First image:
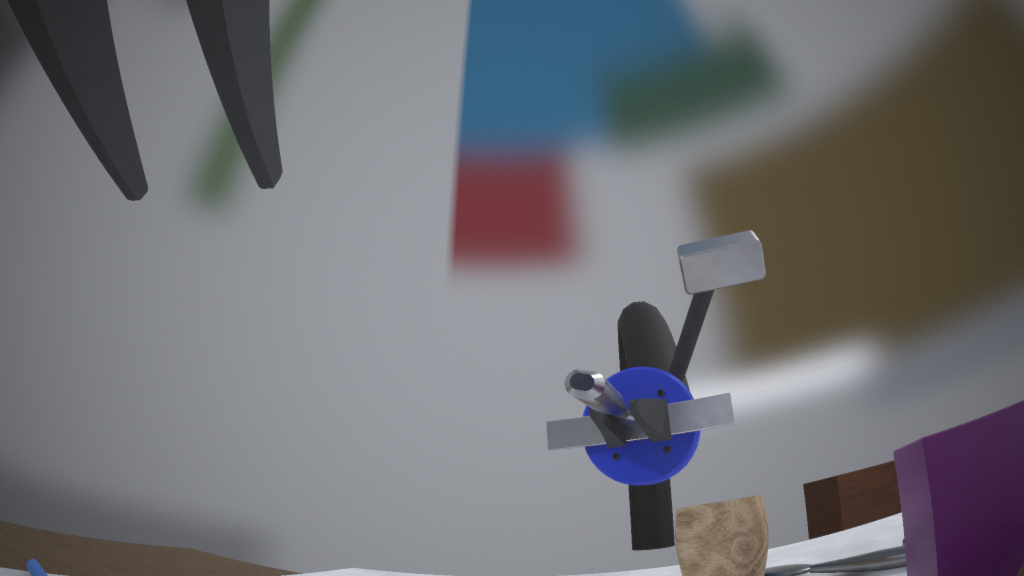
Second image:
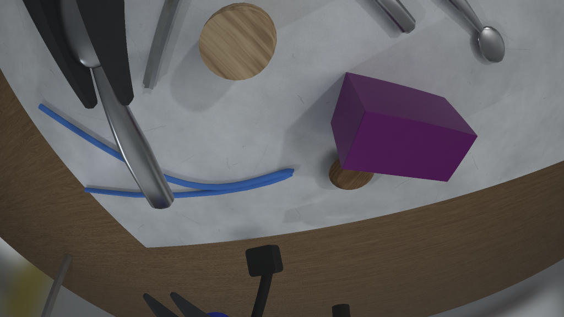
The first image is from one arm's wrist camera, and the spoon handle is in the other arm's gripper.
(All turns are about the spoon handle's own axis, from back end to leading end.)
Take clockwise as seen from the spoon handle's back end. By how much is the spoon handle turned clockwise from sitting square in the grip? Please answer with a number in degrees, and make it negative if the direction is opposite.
-17
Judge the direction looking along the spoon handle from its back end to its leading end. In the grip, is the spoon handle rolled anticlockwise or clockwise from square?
anticlockwise
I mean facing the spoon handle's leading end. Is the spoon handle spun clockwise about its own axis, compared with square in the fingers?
yes
